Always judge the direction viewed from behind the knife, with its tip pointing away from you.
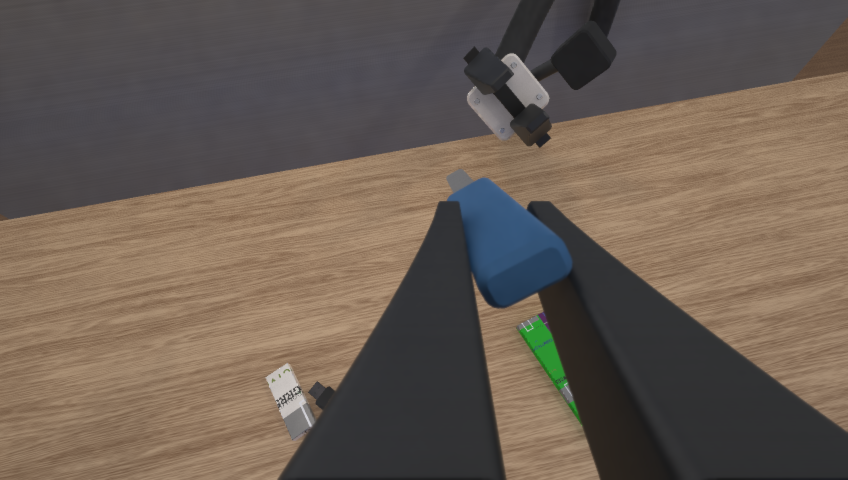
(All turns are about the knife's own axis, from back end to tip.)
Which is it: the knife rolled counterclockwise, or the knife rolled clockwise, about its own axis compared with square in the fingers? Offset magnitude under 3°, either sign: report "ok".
Counterclockwise
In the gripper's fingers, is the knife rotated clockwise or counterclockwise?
Counterclockwise
